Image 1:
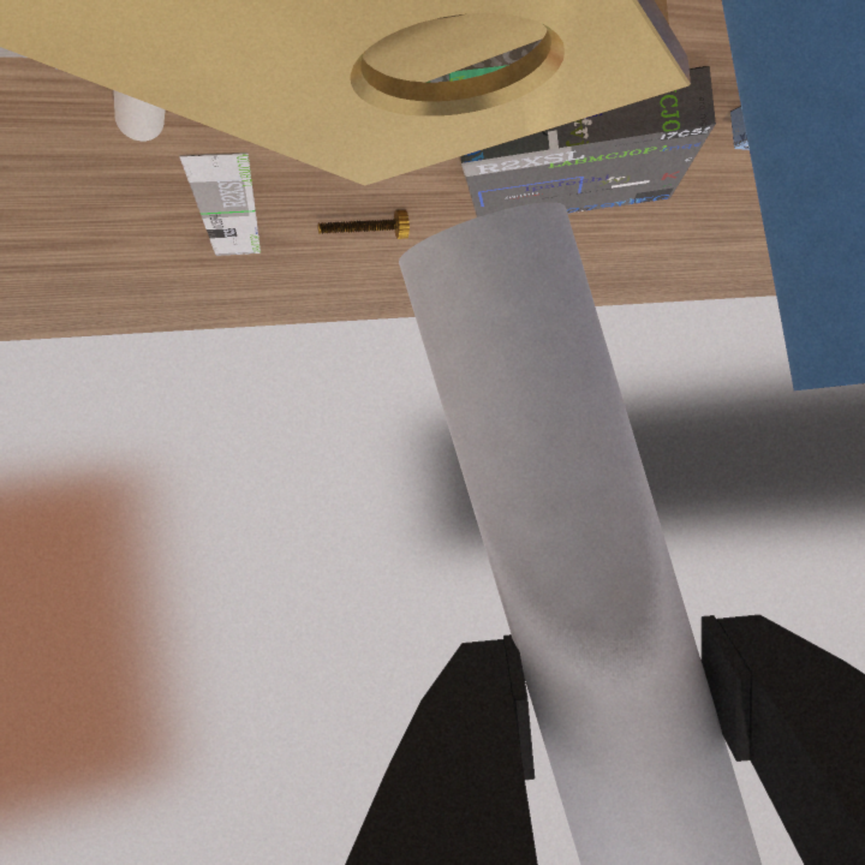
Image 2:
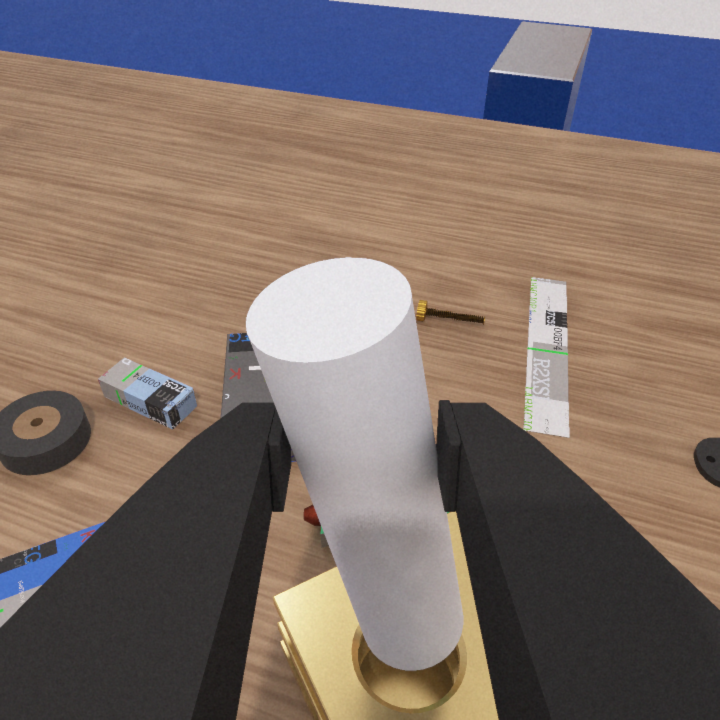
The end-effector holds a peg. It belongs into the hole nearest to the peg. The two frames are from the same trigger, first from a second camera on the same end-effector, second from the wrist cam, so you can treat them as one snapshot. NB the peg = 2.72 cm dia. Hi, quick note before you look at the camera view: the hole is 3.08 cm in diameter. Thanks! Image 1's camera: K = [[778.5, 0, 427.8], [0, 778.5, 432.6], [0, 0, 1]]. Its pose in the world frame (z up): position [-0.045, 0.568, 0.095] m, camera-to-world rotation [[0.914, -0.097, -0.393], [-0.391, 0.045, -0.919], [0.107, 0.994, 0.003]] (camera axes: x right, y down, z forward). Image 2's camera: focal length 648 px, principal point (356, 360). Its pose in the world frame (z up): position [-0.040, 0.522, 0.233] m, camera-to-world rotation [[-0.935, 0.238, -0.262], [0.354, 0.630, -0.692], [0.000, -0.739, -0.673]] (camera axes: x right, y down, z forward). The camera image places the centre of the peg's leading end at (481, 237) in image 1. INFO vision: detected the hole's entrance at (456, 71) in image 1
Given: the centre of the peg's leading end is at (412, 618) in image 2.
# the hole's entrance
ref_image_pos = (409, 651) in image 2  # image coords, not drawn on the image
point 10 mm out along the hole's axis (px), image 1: (463, 133)
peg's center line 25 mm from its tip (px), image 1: (527, 389)
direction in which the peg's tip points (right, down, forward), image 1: [-0.29, -0.96, -0.01]
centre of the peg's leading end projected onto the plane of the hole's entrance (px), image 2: (406, 662)
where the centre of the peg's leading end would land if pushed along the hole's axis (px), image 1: (462, 61)
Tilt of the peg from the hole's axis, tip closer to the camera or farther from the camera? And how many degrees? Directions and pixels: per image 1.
1 deg closer
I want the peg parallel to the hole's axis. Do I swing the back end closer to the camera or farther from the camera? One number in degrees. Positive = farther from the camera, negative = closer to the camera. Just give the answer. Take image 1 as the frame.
-1
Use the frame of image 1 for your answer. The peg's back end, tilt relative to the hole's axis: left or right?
right
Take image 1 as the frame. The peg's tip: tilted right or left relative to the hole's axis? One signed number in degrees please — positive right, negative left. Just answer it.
-11
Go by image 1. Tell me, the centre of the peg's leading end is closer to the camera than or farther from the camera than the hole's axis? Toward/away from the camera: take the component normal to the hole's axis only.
closer
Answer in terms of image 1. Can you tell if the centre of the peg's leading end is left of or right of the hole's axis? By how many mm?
1 mm right
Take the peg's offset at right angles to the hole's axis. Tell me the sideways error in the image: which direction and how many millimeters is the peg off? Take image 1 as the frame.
Right, 1 mm
